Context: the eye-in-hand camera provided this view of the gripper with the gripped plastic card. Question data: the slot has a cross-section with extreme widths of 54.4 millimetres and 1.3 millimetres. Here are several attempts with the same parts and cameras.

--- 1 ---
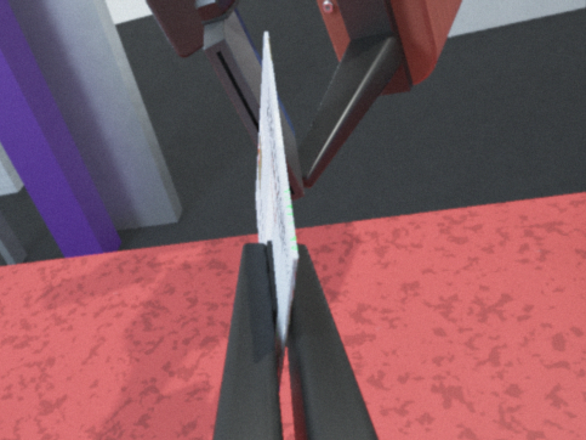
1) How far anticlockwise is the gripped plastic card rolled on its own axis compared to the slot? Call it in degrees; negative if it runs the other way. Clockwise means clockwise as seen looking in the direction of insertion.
-27

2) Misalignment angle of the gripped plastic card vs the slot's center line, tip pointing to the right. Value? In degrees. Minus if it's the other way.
0

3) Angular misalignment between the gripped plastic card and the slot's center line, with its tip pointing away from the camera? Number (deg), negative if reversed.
0

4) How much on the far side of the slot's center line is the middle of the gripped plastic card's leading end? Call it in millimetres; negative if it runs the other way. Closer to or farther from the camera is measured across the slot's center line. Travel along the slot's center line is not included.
-2.5

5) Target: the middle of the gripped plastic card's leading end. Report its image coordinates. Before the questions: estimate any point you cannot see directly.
(261, 124)

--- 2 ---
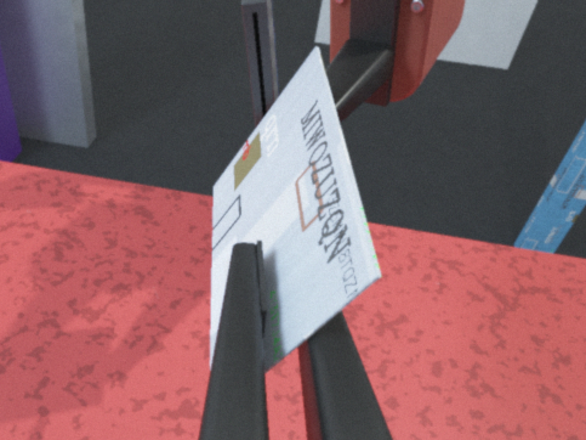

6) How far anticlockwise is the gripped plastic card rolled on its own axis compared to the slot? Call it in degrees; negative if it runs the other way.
-40

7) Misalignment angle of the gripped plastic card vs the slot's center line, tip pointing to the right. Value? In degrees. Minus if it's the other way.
-3

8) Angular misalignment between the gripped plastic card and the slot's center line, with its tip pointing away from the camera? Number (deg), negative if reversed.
4

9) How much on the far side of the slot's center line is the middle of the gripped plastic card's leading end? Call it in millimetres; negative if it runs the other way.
4.6

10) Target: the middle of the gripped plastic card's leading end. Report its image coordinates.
(260, 124)

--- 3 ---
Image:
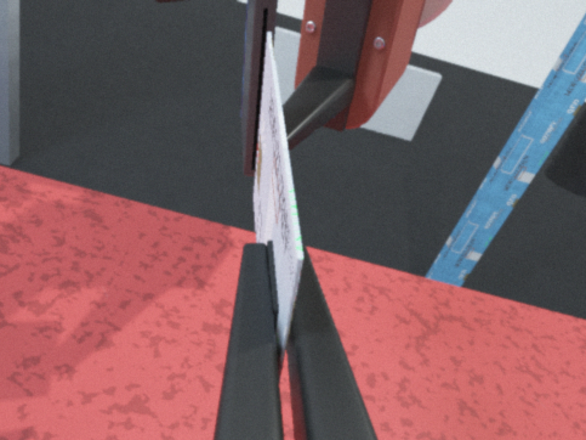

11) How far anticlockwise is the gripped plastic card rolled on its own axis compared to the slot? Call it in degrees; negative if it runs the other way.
0

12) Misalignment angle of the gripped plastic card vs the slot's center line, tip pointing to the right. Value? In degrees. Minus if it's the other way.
0

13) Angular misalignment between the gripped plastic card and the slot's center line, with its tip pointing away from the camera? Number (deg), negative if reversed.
0

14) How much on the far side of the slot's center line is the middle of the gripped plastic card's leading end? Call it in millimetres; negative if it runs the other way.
0.0

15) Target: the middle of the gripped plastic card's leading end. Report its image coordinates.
(261, 124)

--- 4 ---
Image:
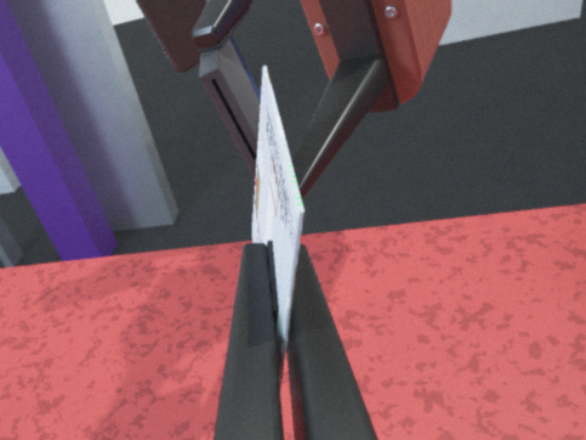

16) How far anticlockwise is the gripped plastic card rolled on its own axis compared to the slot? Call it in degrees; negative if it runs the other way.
-28

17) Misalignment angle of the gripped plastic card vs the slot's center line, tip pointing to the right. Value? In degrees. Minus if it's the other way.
-1

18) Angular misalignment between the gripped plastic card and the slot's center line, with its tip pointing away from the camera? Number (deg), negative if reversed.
11

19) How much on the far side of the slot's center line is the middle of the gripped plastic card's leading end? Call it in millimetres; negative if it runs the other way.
-2.4

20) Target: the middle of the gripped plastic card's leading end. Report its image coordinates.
(258, 156)

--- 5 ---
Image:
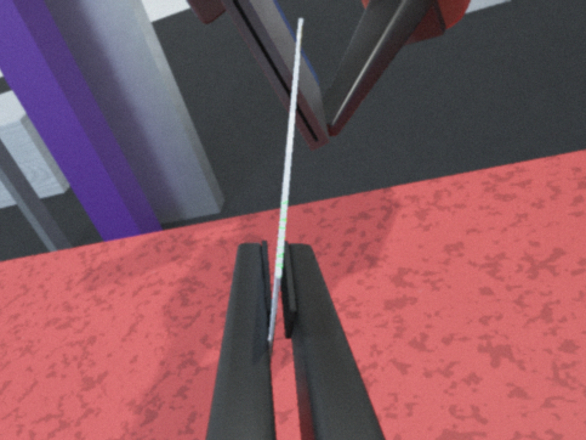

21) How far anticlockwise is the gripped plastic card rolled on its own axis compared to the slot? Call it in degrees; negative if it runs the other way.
-32

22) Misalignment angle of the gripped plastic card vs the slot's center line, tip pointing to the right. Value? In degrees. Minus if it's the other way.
6

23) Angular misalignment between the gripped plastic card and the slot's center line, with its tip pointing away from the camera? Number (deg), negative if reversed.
-2

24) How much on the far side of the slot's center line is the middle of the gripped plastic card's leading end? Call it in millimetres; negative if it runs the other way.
7.8

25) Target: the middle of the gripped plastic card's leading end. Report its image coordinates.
(291, 111)

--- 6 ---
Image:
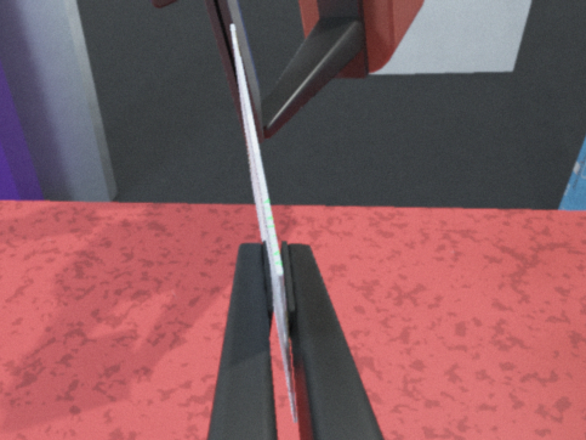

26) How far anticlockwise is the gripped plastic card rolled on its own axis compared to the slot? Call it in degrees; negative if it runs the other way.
-7

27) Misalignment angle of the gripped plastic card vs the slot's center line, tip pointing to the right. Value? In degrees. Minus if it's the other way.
-4

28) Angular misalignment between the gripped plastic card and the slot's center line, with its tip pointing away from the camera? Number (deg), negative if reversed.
-3

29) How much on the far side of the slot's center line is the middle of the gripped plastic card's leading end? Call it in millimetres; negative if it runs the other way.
4.2

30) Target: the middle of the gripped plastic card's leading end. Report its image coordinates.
(244, 115)

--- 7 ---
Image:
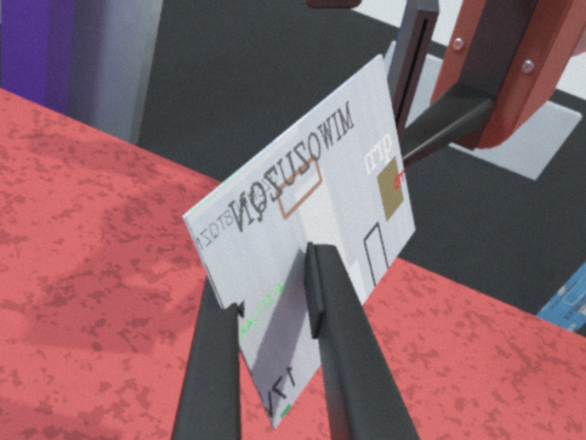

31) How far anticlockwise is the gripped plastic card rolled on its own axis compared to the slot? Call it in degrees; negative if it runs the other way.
26

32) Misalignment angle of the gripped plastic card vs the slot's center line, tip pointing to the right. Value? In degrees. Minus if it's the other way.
21

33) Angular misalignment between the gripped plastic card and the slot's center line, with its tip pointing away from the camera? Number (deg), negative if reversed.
6

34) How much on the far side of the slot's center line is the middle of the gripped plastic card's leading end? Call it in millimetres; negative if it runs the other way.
-3.3

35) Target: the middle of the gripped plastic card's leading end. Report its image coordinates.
(398, 149)

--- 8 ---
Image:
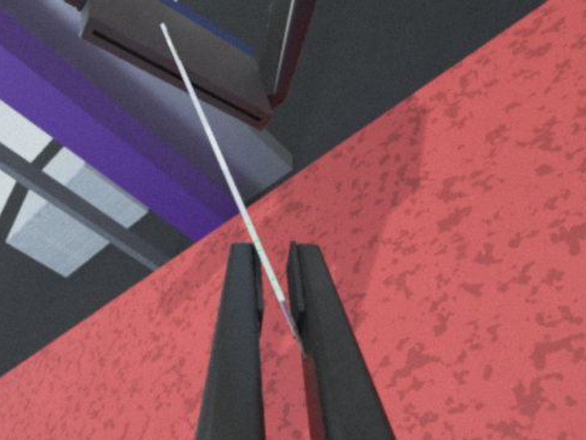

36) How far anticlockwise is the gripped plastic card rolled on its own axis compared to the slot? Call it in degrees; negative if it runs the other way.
-39

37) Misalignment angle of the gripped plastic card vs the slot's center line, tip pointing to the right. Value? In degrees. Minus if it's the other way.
-9

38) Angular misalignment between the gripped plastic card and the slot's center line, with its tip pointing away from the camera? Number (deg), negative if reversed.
-5

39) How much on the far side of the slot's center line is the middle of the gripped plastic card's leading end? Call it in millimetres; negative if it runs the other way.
6.8

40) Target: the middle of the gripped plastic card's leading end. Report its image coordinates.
(197, 106)
